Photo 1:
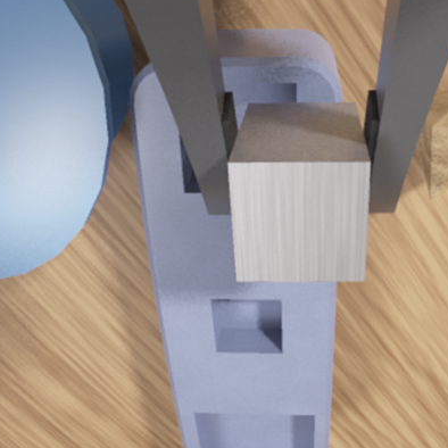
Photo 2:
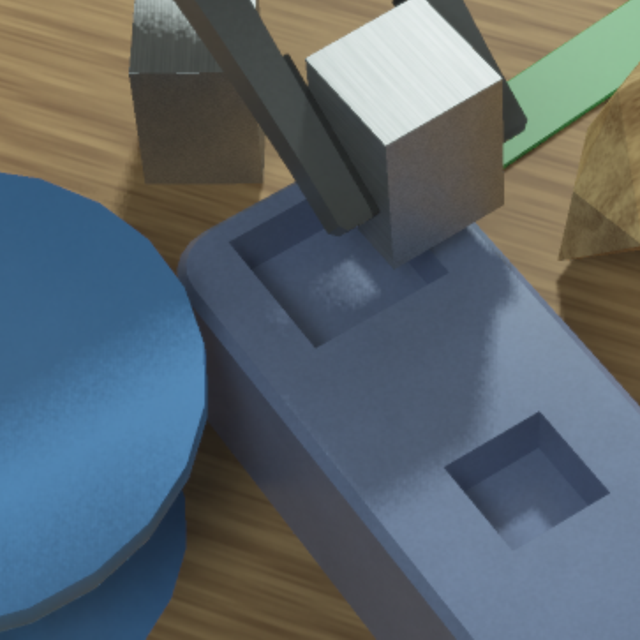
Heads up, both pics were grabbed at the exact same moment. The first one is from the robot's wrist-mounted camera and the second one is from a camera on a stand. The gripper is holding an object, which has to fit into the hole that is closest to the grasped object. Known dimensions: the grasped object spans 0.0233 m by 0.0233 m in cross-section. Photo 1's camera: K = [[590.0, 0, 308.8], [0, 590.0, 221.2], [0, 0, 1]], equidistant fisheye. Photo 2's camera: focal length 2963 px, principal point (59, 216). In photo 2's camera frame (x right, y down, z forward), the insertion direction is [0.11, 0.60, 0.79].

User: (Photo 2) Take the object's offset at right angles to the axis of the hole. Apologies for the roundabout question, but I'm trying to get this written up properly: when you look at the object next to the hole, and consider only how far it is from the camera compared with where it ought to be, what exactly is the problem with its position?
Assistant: It's too far from the camera
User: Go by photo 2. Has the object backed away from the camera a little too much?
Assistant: Yes
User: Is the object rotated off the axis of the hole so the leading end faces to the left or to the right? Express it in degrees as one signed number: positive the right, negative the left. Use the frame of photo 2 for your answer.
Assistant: 1
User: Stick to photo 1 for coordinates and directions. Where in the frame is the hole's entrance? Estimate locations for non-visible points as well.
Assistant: (237, 140)
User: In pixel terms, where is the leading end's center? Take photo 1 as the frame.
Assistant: (302, 152)
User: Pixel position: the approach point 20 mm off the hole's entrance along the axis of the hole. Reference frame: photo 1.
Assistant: (227, 175)
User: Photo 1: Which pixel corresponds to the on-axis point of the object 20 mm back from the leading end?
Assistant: (301, 190)
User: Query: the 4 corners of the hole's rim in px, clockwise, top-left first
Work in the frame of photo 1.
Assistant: (175, 84), (296, 82), (296, 193), (184, 193)
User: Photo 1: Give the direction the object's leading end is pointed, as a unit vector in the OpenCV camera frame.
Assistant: [0.00, -0.47, 0.88]
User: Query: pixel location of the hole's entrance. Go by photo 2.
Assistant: (337, 257)
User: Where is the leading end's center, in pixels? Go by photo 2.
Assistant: (410, 194)
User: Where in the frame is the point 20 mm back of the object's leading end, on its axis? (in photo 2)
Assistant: (406, 122)
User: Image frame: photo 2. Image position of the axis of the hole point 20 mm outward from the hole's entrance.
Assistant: (333, 187)
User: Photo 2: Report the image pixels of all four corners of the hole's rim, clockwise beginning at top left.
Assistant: (228, 242), (359, 169), (449, 272), (315, 348)
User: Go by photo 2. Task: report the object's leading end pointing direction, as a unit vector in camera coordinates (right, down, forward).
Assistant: [0.13, 0.60, 0.79]
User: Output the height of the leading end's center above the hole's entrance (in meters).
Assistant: 0.007
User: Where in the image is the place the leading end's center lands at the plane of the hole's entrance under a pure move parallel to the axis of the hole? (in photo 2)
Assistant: (410, 217)
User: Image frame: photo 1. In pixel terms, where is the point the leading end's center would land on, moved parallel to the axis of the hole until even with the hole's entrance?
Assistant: (302, 141)
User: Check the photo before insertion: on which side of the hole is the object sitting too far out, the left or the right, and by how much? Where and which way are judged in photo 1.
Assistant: The right, 15 mm
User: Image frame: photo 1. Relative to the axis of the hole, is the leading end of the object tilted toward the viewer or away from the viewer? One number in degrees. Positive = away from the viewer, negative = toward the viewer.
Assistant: 1
